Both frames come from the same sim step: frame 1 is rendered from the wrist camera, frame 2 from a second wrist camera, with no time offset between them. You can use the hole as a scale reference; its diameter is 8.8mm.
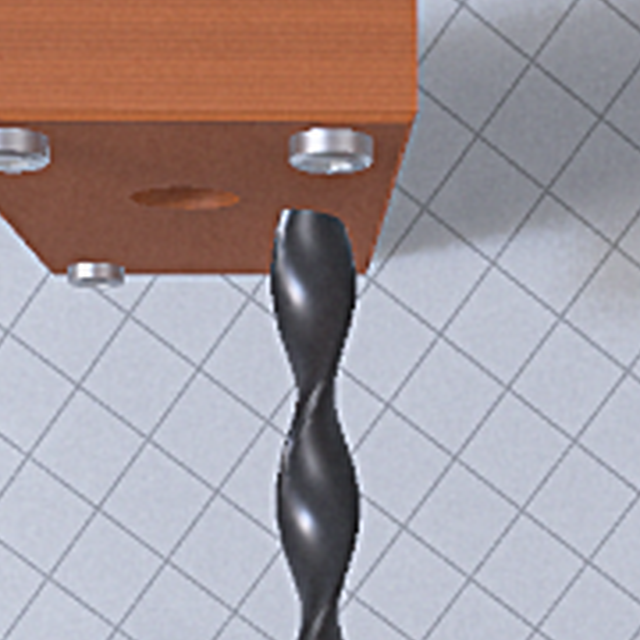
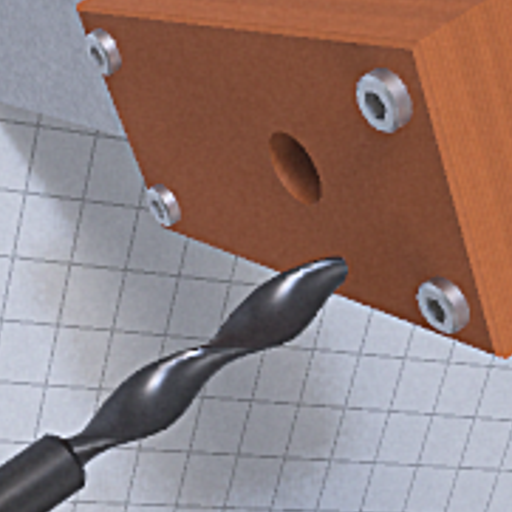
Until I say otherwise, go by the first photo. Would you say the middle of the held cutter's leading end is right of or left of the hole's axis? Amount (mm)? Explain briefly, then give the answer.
Leading end at (312, 217), hole at (184, 198)
Gap along the axis ≈ 2.4 mm
Pushed straight in, it lands at (312, 184)
Its miss has a component of 128.0 px right
Scale that way ≈ 12.79 px/mm
Offset = 128.0 / 12.79 = 10.0 mm
Final answer: right, 10.0 mm
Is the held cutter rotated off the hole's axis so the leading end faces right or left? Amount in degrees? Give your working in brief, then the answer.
Leading end at (312, 217)
30 mm back along its center line: (319, 610)
If it were straight, that would be at (313, 610)
The difference has a component of 6.0 px right
At about 12.57 px/mm, that's 6.0 / 12.57 = 0.5 mm
Its rear end leans asin(0.5 / 30) = 1° that way, so its leading end points left
Final answer: left, 1°
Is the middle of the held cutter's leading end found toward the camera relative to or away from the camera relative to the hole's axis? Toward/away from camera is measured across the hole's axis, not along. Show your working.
The first photo: leading end at (312, 217), hole at (184, 198)
The second photo: leading end at (334, 272), hole at (294, 168)
Let g be the gap along the axis, d the offset away from the first photo's camera, and s the offset to the right in the first photo
s ≈ 10.0 mm
In the first photo it looks 1.2 mm out along the axis: 0.98 g + 0.18 d - 0.01 s = 1.2
In the second photo it looks 11.6 mm across the axis (down is positive): -0.45 d + 0.9 s = 11.6
Solving: g = 2.4 mm, d = -5.8 mm
Final answer: toward
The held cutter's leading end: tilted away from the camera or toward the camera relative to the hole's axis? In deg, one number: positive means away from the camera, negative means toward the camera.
3
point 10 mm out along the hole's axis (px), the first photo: (186, 328)
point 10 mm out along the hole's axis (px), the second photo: (218, 216)
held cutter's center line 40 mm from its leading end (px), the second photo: (33, 482)
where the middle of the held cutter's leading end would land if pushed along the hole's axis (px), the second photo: (352, 260)
